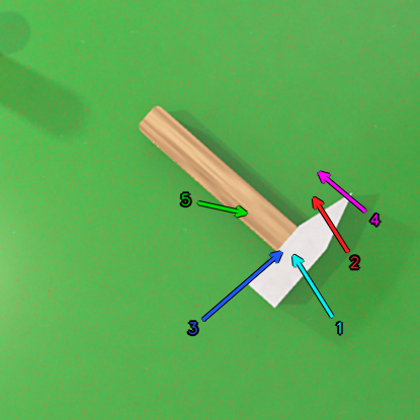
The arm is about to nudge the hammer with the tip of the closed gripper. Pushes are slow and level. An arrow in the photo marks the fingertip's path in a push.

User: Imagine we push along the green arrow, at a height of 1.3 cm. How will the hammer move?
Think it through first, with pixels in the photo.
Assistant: The push goes from [199, 203] to [245, 213].
In the photo, it goes mostly right.
The center of mass is at [290, 247].
The push's line passes above the center of mass.
Pushing right, above the center of mass, turns it clockwise.
Answer: It slides, and turns clockwise by about 15° (seen from above).
